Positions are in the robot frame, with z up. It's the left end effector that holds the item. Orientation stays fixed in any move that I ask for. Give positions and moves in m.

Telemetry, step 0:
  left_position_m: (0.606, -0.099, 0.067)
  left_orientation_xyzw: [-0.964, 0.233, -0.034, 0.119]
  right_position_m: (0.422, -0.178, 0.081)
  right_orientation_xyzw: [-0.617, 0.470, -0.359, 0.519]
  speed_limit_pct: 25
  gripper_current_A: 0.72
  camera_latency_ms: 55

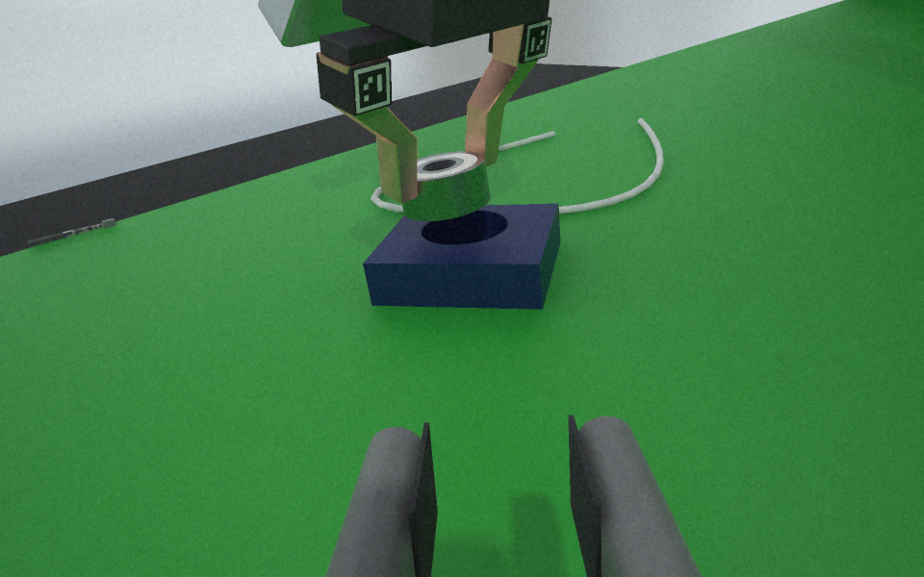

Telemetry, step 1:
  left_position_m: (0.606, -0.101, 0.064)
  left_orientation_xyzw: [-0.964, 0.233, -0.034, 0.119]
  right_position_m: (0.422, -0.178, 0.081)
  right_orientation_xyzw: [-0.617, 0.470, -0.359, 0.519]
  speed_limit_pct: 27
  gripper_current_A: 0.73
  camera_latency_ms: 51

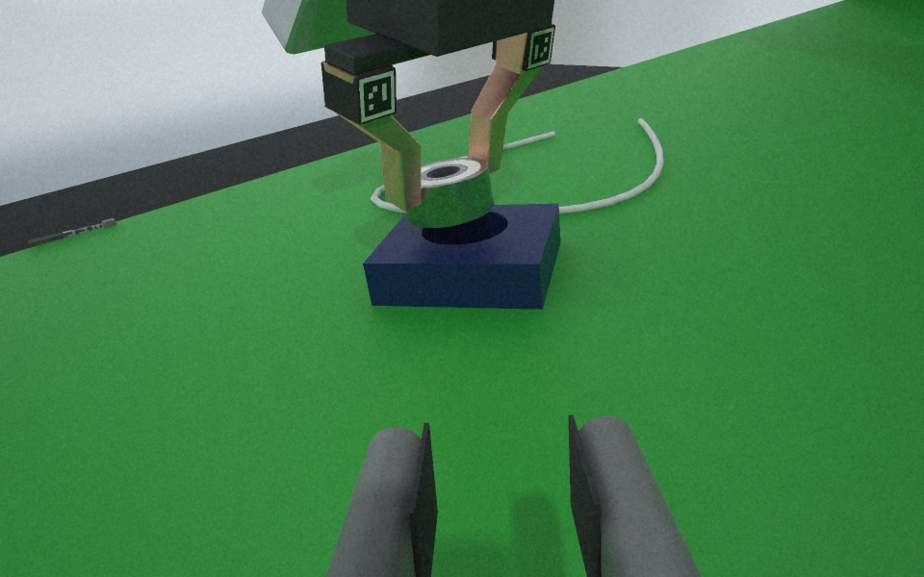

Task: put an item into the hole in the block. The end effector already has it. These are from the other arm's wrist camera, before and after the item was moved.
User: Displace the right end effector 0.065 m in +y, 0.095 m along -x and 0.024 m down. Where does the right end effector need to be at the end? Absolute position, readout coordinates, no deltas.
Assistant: (0.327, -0.113, 0.057)
